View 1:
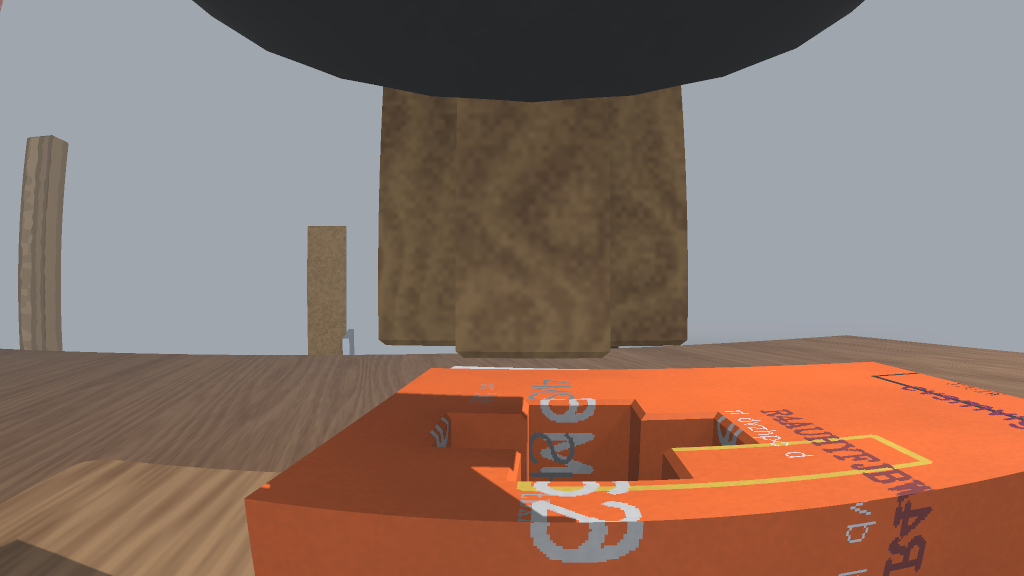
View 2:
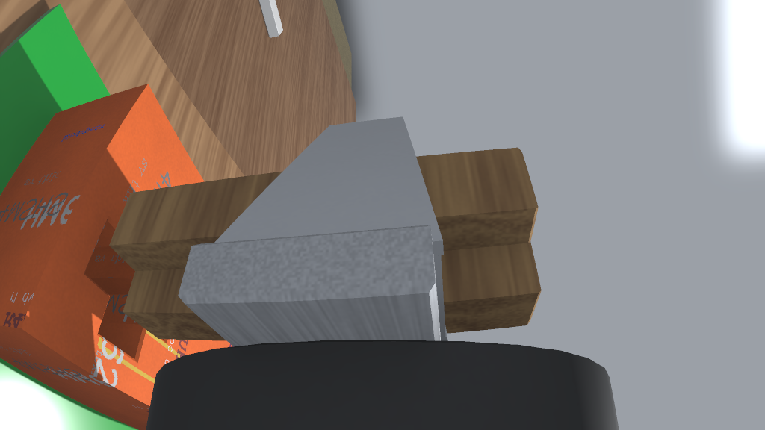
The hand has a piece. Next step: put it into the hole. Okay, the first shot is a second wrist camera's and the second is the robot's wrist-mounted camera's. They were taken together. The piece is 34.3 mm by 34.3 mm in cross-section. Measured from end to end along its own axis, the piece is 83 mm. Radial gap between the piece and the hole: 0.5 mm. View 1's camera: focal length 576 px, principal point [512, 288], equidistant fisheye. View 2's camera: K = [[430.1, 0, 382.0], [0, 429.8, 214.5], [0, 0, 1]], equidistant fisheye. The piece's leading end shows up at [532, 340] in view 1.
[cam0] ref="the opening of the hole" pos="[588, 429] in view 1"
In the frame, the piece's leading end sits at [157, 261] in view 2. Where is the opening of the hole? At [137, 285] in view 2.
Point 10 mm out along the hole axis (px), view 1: [589, 346]
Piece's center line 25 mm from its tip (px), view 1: [532, 136]
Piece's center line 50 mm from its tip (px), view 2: [360, 247]
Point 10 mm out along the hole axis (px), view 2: [167, 284]
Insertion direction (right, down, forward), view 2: [-0.99, 0.09, 0.12]
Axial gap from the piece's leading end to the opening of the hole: 10.4 mm
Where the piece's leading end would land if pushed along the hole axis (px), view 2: [126, 263]
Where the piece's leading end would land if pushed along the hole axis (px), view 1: [532, 424]
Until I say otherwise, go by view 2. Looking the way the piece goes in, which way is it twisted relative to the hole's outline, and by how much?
Counterclockwise, 2°
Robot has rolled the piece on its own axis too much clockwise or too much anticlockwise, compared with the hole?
anticlockwise
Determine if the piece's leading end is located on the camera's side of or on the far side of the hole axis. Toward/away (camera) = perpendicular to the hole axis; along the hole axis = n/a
Camera's side
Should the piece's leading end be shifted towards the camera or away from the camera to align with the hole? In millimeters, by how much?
Away, 4.1 mm
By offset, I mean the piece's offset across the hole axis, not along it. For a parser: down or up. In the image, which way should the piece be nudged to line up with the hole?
down
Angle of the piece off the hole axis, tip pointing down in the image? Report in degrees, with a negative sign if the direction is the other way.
0
